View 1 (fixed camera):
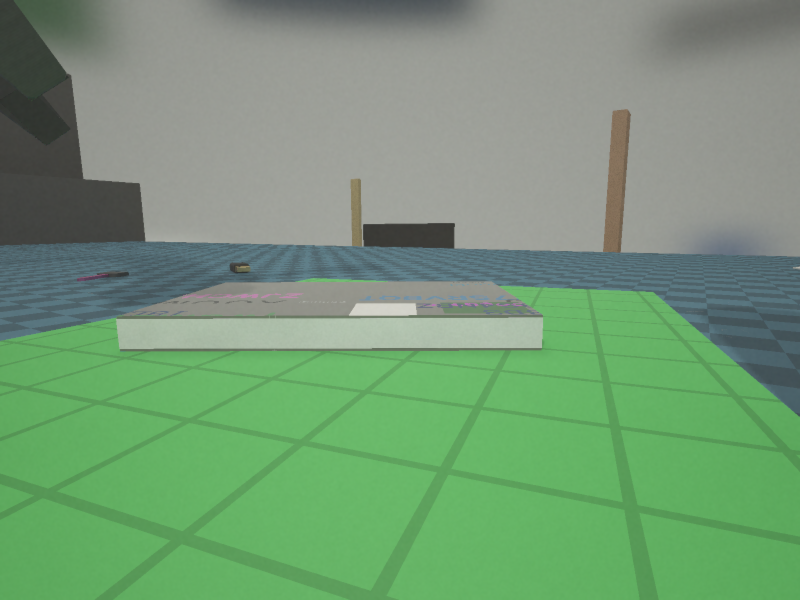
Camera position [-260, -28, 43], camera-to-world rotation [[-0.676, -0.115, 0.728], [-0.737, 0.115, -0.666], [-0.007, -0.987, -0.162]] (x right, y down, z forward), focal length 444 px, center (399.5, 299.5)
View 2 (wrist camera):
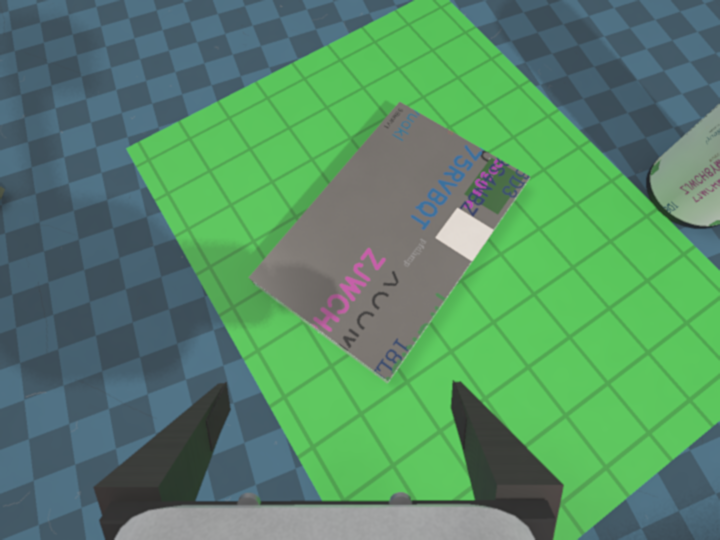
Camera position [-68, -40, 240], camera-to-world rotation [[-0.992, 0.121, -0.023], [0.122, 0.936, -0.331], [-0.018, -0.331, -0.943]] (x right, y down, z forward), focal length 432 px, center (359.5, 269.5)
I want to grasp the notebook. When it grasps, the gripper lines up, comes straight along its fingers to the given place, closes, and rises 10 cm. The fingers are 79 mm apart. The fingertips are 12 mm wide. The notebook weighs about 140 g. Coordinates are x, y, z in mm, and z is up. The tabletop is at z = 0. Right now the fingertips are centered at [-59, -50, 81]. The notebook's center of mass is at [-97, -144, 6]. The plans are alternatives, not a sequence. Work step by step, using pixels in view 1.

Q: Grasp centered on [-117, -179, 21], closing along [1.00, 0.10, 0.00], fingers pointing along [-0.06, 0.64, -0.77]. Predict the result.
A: Open fingertips: [372, 269] and [508, 280]
Their height above the table: 21 mm
Way in: clear.
Between the pads: nothing. They close 6 mm short of it.
Answer: The fingers miss it, and close on air.

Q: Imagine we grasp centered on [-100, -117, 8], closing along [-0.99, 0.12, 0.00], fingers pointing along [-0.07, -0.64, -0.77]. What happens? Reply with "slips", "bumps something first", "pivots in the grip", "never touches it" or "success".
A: Open fingertips: [264, 301] and [344, 332]
Their height above the table: 8 mm
Way in: a finger hits the notebook at [239, 294].
Answer: bumps something first

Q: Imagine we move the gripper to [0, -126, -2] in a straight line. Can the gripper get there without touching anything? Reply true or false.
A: Path of the gripper's tip: [55, 118] to [224, 304]
Height above the table: 81 mm to -2 mm
After 100 mm, a finger hits the notebook at [211, 295].
Answer: false
